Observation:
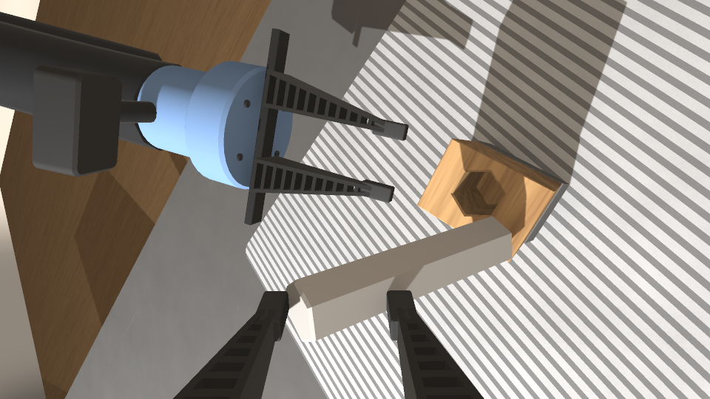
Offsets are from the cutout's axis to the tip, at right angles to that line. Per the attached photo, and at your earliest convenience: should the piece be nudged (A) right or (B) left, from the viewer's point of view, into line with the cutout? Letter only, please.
B

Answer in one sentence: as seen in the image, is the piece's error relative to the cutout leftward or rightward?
Its error is rightward.

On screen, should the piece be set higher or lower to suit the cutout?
higher

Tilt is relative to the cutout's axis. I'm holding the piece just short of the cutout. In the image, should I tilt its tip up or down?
Down

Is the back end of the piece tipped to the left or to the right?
left

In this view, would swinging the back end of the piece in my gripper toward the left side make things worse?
Yes

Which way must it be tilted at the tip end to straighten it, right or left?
left
